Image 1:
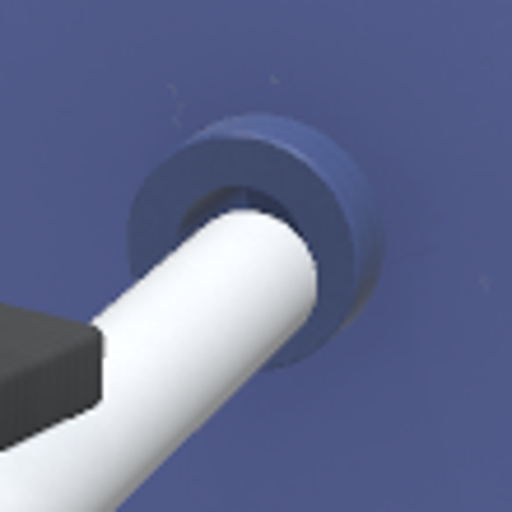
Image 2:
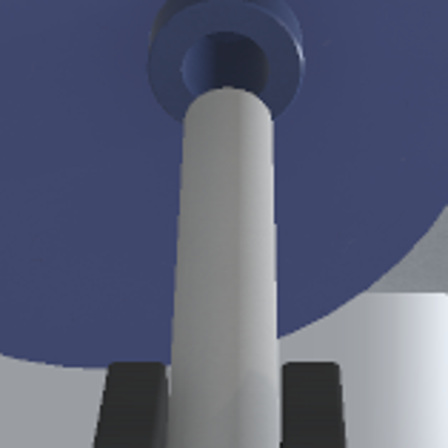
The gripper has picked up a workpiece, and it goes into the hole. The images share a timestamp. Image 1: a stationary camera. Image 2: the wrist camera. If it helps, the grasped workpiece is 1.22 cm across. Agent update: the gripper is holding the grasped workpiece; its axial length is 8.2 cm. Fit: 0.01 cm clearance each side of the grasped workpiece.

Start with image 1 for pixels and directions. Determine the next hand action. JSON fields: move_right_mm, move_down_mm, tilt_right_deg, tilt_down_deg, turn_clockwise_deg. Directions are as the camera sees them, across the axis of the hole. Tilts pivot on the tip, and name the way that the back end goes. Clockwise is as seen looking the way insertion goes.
{"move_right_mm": -3.8, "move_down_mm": 0.2, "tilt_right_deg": -3, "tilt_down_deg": 0, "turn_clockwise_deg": 0}
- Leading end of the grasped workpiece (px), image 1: [250, 278]
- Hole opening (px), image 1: [240, 252]
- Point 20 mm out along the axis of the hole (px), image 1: [163, 309]
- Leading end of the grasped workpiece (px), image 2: [228, 125]
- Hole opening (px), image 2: [225, 70]
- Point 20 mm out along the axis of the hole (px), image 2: [224, 146]
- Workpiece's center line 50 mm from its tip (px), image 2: [224, 376]
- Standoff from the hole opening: 8.5 mm
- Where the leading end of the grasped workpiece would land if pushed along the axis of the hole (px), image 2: [228, 93]
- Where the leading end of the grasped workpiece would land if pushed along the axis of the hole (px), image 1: [281, 255]
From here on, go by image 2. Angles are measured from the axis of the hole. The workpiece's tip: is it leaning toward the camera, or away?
toward
